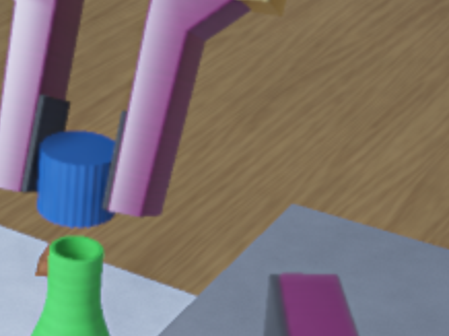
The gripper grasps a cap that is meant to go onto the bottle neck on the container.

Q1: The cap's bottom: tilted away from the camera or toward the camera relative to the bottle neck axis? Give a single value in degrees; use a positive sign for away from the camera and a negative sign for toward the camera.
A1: 0

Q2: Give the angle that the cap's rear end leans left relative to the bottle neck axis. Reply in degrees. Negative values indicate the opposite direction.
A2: -1

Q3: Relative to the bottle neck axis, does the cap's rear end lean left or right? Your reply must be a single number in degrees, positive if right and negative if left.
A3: 1

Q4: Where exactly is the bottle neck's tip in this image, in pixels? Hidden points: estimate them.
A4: (76, 248)

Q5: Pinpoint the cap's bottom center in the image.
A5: (76, 208)

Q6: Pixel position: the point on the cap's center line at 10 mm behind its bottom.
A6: (79, 166)

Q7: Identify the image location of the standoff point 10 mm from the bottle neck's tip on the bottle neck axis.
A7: (79, 208)

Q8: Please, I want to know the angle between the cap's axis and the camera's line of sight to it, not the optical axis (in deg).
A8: 62°

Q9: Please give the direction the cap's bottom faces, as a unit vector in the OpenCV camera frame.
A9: [-0.05, 0.85, 0.52]

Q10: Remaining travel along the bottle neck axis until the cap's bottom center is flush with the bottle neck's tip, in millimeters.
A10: 10.5 mm

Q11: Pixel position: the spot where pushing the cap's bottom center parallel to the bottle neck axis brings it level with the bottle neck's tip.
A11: (74, 251)

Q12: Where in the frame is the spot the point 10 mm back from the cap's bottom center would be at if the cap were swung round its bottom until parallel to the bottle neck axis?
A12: (78, 166)
